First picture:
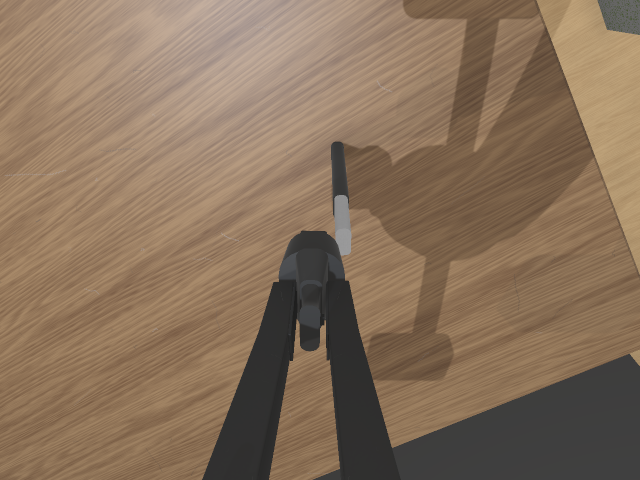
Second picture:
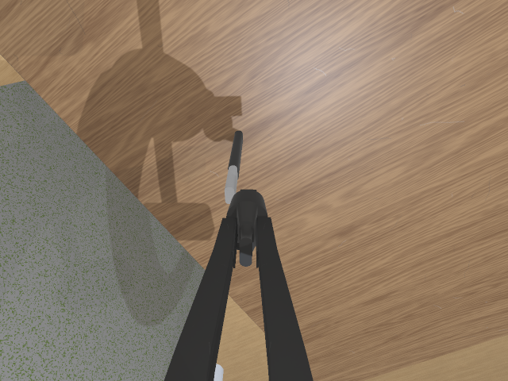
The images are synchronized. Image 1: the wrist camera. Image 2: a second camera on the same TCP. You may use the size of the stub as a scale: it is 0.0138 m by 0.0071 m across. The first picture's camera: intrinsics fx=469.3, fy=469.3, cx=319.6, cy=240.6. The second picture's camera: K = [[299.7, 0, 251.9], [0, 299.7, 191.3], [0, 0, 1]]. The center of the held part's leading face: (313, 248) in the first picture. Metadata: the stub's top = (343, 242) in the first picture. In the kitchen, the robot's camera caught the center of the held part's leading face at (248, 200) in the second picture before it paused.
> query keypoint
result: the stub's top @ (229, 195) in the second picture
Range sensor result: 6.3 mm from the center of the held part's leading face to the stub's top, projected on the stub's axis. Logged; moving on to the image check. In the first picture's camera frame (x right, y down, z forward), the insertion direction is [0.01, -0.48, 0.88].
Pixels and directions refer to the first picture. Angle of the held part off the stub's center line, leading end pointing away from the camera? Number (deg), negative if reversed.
0
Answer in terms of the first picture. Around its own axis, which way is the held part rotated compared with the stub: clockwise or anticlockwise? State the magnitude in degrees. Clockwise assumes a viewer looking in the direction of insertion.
2 degrees clockwise
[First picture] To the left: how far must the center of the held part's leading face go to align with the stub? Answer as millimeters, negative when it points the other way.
-13.5
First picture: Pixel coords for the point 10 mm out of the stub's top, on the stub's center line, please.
(344, 253)
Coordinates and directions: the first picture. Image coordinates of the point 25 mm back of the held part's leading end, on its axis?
(312, 279)
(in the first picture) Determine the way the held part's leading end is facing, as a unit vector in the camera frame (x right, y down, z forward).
[0.01, -0.48, 0.88]
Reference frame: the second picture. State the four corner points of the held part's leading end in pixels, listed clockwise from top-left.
(240, 189), (256, 189), (256, 211), (240, 211)
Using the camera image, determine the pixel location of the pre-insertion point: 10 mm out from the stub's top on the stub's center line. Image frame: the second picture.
(228, 203)
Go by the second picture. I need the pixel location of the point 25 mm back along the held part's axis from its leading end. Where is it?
(247, 220)
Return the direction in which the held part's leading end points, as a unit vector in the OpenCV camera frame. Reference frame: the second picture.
[0.01, -0.48, 0.88]
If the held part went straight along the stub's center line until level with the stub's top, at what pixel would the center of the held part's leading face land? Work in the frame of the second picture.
(248, 196)
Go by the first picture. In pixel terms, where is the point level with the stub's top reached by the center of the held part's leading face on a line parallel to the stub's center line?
(313, 241)
